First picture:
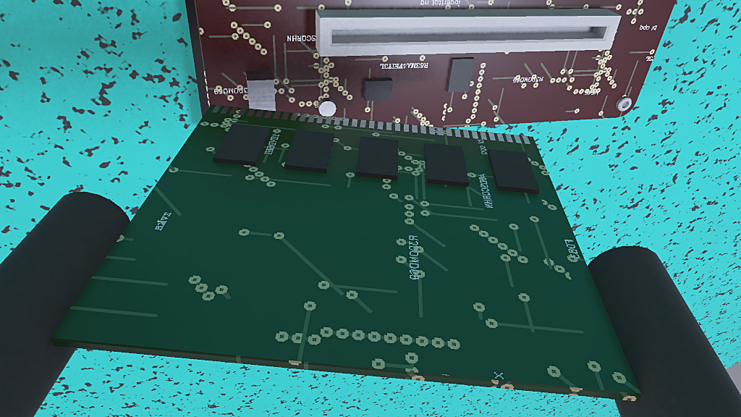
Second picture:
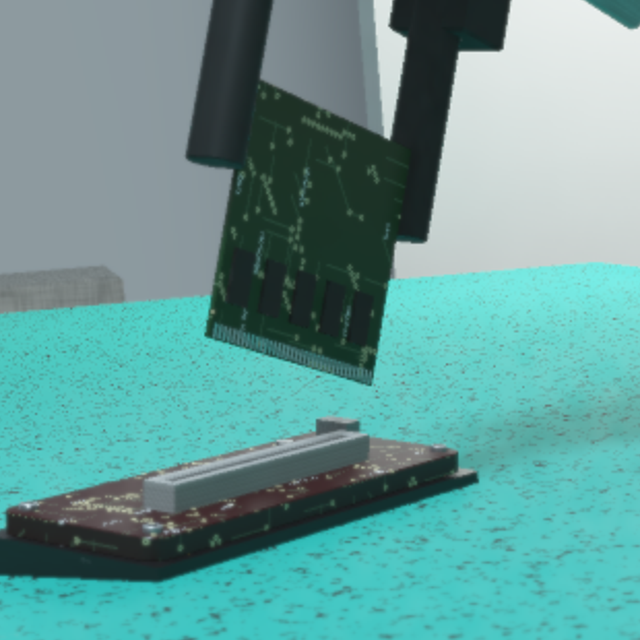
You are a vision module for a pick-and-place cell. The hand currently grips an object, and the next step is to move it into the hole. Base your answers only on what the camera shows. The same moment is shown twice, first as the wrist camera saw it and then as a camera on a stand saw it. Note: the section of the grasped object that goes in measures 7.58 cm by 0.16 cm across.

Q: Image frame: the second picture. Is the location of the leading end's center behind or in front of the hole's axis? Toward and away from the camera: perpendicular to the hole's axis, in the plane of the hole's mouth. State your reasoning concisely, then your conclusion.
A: The second picture: leading end at [292, 362], hole at [262, 455]
The first picture: leading end at [372, 123], hole at [478, 35]
Let g be the gap along the axis, d the offset away from the second picture's camera, and s the offset to the right in the second picture
s ≈ 7.3 mm
In the second picture it looks 25.0 mm out along the axis: 0.98 g + 0.2 d = 25.0
In the first picture it looks 29.5 mm across the axis (down is positive): 0.93 d - 0.37 s = 29.5
Solving: g = 18.4 mm, d = 34.6 mm
=> Behind
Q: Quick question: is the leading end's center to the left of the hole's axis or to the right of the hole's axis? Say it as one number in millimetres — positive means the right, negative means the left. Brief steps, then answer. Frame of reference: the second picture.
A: Leading end at [292, 362], hole at [262, 455]
Gap along the axis ≈ 18.5 mm
Pushed straight in, it lands at [291, 430]
Its miss has a component of 27.8 px to the right
Scale that way ≈ 3.83 px/mm
Offset = 27.8 / 3.83 = 7.3 mm
=> +7.3
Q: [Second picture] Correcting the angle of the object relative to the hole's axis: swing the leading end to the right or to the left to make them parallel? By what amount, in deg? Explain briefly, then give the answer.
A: Leading end at [292, 362]
50 mm back along its center line: [323, 180]
If it were straight, that would be at [295, 175]
The difference has a component of 28.6 px to the right
At about 3.76 px/mm, that's 28.6 / 3.76 = 7.6 mm
Its rear end leans asin(7.6 / 50) = 9° that way, so its leading end points to the left
=> Right, 9°
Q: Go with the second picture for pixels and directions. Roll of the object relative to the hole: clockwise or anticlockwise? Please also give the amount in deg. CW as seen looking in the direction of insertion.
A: Clockwise, 1°
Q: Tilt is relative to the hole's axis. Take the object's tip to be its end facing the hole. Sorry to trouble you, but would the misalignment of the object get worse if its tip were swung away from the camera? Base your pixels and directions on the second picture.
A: No
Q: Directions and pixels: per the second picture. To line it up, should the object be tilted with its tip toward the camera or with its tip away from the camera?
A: Tilt it 14° with its tip away from the camera.
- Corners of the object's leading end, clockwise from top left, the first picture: [218, 104], [525, 135], [524, 141], [219, 111]
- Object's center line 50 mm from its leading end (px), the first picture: [357, 271]
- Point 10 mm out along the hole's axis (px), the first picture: [494, 48]
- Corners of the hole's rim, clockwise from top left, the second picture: [161, 479], [343, 433], [353, 434], [172, 481]
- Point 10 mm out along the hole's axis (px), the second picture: [263, 417]
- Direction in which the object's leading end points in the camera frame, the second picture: [-0.16, 0.98, -0.08]
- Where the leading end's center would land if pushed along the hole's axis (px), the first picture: [355, 91]
